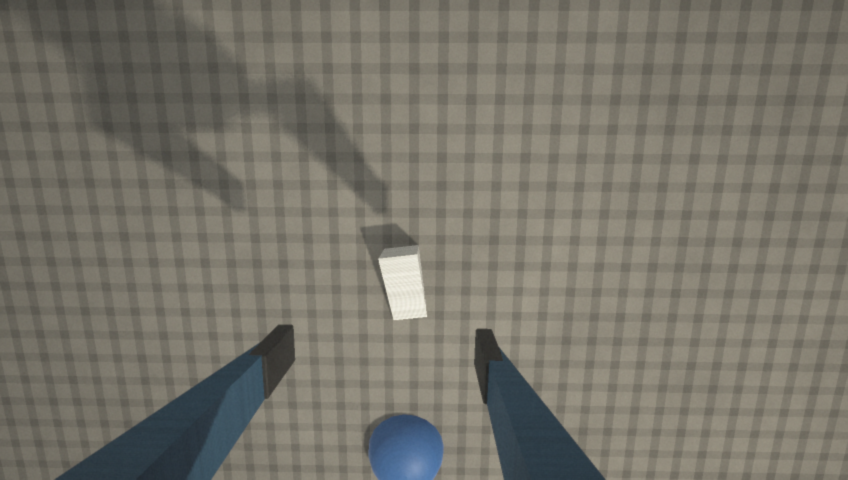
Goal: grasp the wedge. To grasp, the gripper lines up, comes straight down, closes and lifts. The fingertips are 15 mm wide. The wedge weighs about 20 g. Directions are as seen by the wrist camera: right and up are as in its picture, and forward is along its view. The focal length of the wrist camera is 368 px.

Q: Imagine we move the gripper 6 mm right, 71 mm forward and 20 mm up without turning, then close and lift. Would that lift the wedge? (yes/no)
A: no

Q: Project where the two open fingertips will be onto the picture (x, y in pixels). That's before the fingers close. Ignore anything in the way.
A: (342, 280) and (468, 283)

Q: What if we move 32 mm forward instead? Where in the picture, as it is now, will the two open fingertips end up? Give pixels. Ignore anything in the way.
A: (316, 325) and (466, 329)

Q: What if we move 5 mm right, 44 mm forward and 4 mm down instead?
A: (330, 327) and (472, 330)
